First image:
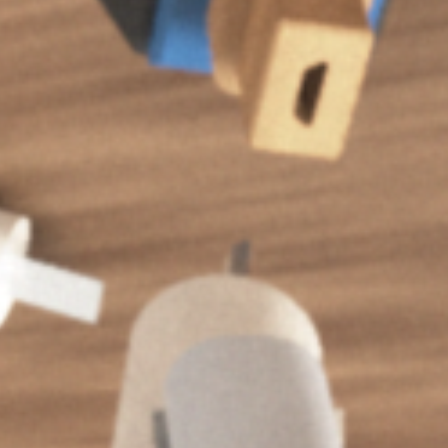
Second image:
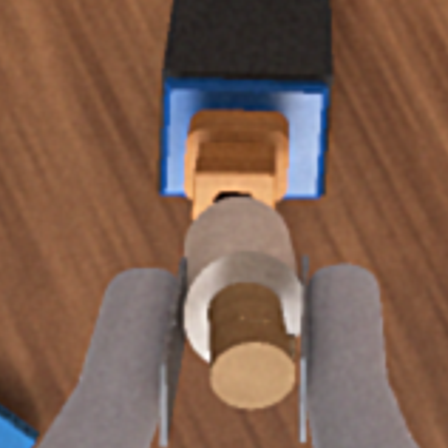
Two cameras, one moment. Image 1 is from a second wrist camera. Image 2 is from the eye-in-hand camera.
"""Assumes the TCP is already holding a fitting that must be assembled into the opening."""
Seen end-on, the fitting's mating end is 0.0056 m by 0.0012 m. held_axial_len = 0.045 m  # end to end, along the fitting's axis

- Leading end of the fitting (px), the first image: [232, 269]
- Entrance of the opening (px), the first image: [309, 93]
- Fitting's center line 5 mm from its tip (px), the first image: [228, 308]
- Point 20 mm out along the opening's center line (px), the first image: [337, 245]
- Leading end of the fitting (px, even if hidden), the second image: [233, 221]
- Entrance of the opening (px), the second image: [234, 197]
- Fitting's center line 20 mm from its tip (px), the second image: [240, 277]
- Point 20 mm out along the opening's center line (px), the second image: [229, 263]
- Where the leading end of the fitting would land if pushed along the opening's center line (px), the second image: [239, 145]
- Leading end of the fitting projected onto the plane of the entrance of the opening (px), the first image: [209, 76]
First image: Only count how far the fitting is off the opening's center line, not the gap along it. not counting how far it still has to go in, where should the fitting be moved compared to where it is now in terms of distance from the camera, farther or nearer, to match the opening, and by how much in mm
farther, 3 mm
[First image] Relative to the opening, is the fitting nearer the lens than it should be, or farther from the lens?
Nearer
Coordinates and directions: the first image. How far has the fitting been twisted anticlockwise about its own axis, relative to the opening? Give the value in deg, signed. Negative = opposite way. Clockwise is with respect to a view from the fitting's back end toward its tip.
-4
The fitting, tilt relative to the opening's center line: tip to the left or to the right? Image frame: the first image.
Right
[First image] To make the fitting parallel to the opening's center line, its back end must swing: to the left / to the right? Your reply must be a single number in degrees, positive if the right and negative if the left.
6
